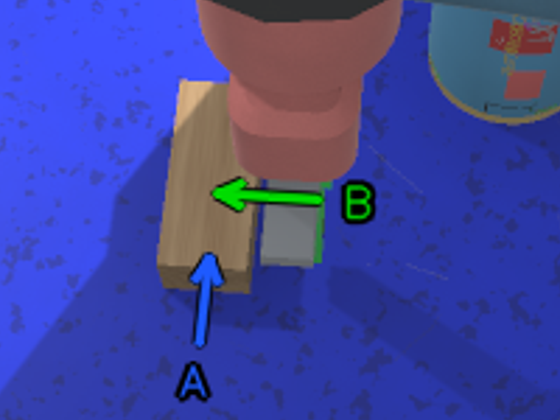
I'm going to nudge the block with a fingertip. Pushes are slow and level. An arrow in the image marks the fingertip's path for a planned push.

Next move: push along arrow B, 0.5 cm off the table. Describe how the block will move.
It slides along with almost no turn.
